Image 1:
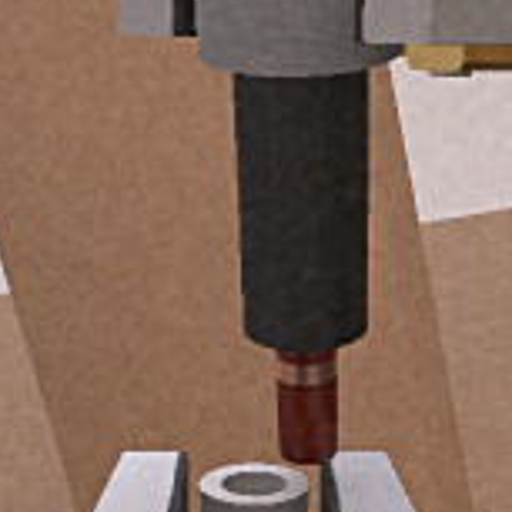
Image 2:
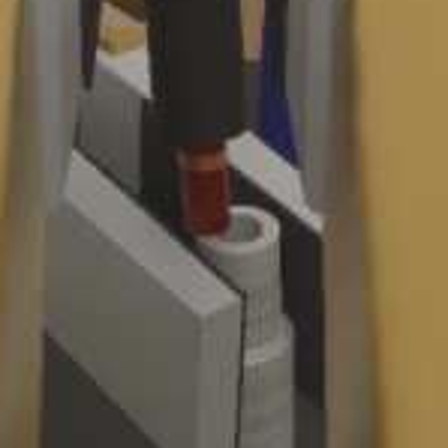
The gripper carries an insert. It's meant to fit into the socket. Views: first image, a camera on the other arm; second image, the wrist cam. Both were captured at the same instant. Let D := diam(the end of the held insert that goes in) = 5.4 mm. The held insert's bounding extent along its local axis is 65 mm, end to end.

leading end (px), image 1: (308, 452)
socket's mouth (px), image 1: (254, 483)
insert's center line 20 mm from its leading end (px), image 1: (304, 238)
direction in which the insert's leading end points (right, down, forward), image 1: [0.04, 0.85, 0.53]
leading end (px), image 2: (208, 226)
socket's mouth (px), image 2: (237, 228)
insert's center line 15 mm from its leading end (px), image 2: (199, 102)
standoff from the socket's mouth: 3 mm
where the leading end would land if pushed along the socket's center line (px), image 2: (208, 246)
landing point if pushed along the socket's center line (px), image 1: (307, 480)
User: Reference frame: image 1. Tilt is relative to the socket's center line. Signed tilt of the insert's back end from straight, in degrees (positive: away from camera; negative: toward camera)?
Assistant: -7°
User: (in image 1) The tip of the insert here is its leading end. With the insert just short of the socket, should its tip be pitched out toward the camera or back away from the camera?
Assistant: Out toward the camera
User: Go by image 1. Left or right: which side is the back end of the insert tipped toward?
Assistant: Left
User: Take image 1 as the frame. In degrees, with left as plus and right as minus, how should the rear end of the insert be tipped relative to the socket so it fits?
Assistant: -2°
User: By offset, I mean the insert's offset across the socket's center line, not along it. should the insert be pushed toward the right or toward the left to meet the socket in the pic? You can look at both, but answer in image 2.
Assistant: toward the right
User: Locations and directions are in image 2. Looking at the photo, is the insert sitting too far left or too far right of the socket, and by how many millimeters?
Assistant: Too far left, 3 mm
